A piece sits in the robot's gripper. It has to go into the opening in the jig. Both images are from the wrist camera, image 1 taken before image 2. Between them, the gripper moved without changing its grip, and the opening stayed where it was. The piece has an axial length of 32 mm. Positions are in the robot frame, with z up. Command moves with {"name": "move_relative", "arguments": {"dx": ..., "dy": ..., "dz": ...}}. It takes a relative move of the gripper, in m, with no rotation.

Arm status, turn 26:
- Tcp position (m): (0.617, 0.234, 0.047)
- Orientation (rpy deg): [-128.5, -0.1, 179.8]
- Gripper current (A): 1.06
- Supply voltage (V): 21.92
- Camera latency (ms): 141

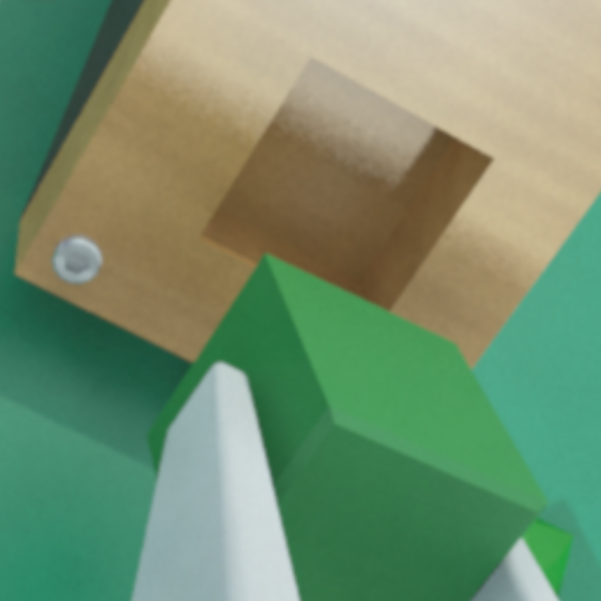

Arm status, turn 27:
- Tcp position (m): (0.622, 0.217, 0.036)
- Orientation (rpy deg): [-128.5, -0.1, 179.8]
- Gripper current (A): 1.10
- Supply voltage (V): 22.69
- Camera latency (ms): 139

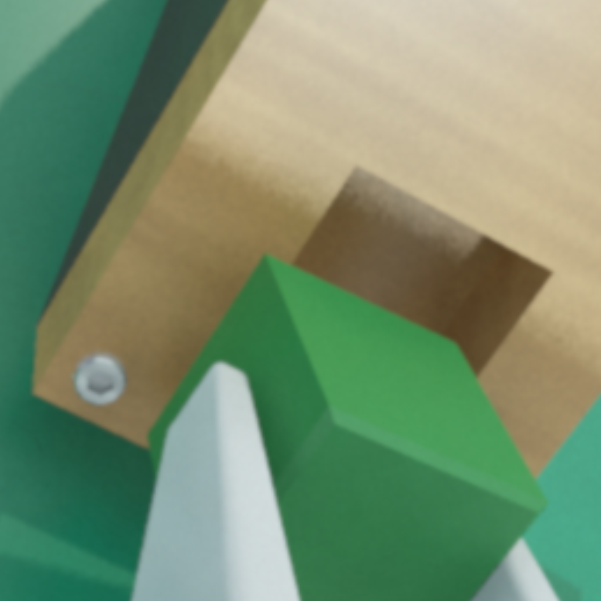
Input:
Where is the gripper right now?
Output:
(0.622, 0.217, 0.036)

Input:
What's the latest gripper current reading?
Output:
1.10 A

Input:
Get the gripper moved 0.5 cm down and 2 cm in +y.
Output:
{"name": "move_relative", "arguments": {"dx": 0.000, "dy": 0.020, "dz": -0.005}}

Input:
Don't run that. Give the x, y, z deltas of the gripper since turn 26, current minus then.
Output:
(0.005, -0.017, -0.011)
